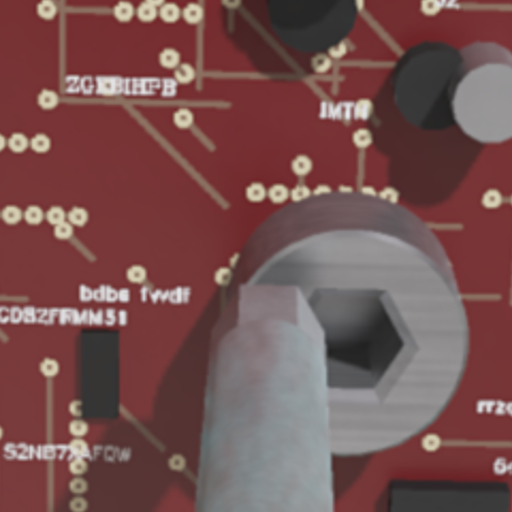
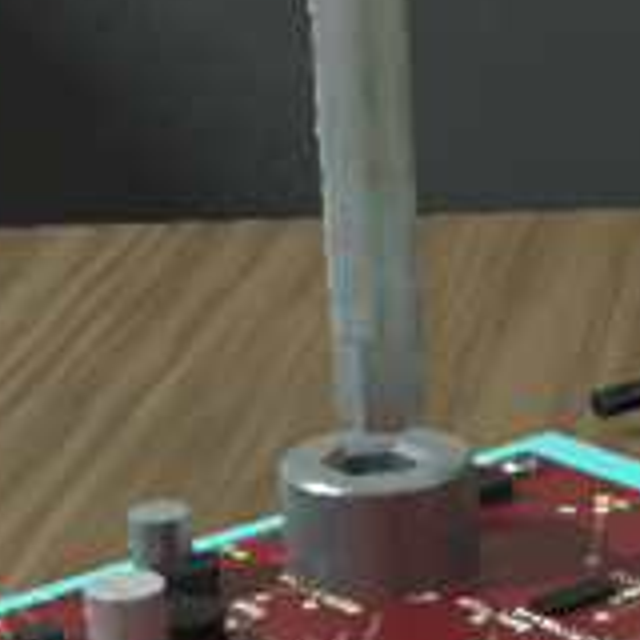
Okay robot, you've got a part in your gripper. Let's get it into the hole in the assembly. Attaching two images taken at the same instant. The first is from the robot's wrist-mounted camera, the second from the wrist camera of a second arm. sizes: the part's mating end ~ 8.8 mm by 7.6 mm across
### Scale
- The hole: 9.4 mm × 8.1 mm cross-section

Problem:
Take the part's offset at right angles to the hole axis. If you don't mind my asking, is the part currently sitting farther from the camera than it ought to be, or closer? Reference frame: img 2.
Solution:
closer
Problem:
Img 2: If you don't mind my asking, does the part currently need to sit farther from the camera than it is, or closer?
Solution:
farther
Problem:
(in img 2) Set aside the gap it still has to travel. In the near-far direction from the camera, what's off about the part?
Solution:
It's too near the camera.
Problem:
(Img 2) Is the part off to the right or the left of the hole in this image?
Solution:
The right
